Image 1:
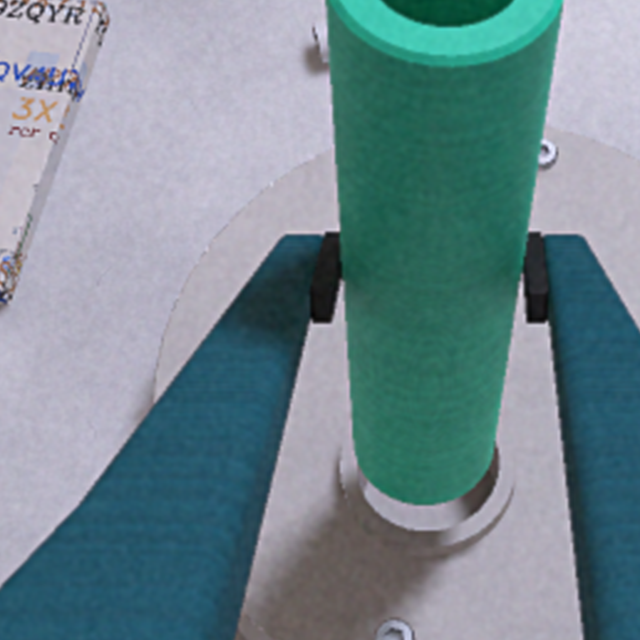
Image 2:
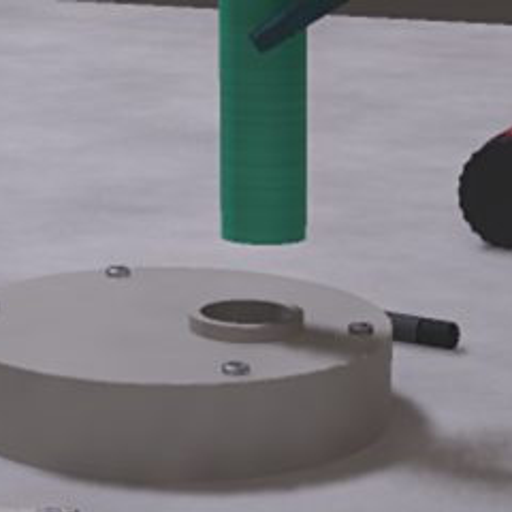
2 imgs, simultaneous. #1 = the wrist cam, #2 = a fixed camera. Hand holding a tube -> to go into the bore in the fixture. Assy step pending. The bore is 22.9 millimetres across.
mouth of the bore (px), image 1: (428, 462)
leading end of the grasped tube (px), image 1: (424, 438)
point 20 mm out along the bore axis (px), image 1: (424, 409)
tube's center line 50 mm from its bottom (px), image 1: (432, 261)
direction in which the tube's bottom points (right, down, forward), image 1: [-0.05, 0.51, 0.86]
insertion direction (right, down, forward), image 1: [0.00, 0.51, 0.86]
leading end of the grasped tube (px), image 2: (263, 237)
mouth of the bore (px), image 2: (246, 311)
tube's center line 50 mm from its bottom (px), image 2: (263, 26)
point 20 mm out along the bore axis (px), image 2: (246, 231)
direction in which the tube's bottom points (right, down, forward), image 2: [-0.04, 0.94, 0.33]
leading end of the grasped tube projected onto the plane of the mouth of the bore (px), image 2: (263, 311)
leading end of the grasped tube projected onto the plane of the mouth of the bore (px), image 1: (427, 486)
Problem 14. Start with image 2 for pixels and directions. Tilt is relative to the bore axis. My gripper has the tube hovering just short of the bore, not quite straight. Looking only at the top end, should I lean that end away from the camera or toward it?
Toward the camera.
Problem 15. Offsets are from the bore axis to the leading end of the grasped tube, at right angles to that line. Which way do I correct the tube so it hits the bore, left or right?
left
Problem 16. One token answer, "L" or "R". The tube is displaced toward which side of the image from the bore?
R
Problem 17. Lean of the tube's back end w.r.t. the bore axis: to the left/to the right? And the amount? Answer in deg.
0 deg
